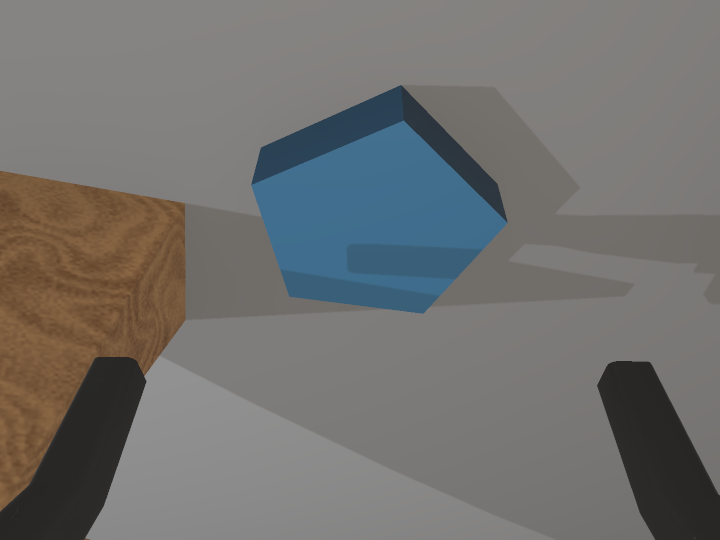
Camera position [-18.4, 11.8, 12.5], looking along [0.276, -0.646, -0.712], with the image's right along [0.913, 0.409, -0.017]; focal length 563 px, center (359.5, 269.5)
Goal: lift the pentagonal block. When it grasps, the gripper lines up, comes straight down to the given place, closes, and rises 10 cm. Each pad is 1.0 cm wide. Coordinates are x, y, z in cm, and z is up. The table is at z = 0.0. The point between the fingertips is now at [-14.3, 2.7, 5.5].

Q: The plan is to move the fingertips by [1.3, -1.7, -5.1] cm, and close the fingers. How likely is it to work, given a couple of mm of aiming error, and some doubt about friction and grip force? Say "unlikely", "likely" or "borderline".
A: borderline
